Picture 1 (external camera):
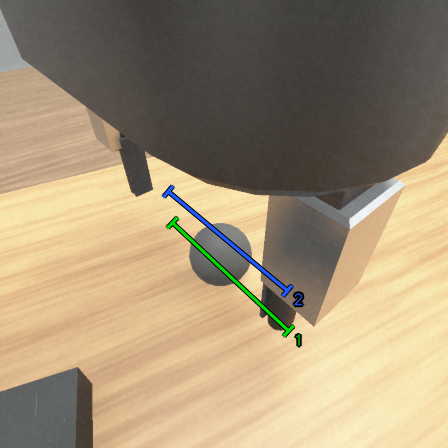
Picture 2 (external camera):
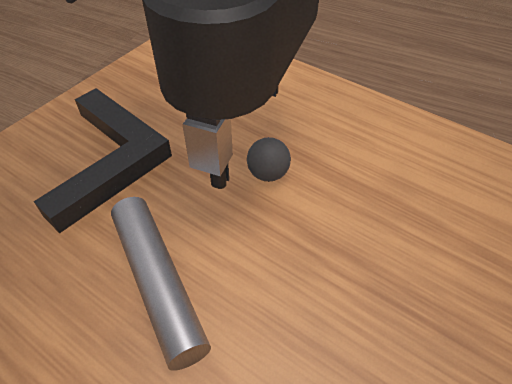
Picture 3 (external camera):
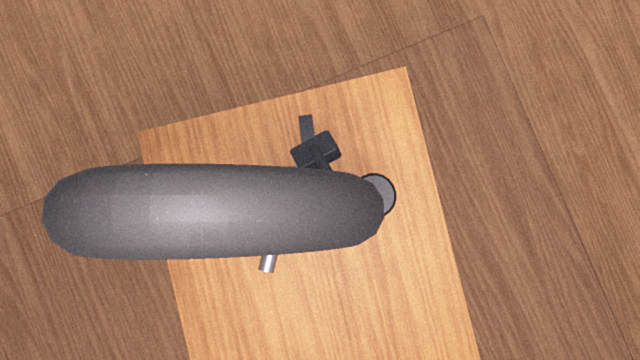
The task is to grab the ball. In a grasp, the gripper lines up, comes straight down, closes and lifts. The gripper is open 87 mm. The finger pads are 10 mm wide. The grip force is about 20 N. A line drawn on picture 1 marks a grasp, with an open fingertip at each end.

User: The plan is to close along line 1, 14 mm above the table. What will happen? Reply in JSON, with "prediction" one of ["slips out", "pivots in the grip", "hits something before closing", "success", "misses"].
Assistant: {"prediction": "success"}
